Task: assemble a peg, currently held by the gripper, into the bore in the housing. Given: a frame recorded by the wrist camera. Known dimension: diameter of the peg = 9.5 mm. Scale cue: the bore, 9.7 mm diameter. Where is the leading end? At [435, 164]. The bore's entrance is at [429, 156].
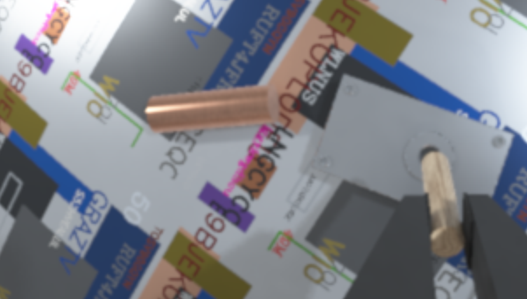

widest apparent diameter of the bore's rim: 21 px
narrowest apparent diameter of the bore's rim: 21 px
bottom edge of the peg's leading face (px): [434, 176]
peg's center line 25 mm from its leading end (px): [439, 192]
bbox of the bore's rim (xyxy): [419, 146, 439, 167]
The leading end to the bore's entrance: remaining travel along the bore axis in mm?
Unclear from nearly end-on: probably 52 to 83 mm. A side view would settle it.
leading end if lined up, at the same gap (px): [416, 162]
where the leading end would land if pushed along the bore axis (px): [443, 158]
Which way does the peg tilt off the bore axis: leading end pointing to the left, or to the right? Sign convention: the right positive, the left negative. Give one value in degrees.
-6
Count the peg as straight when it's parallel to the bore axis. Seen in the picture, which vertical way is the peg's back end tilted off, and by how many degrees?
Down, 18°
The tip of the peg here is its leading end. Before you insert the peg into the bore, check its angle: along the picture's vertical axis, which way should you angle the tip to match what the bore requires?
Down
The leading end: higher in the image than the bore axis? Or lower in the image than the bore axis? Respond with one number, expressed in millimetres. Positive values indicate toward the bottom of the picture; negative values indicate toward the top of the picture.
1
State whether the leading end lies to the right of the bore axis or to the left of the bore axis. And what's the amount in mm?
7 mm right
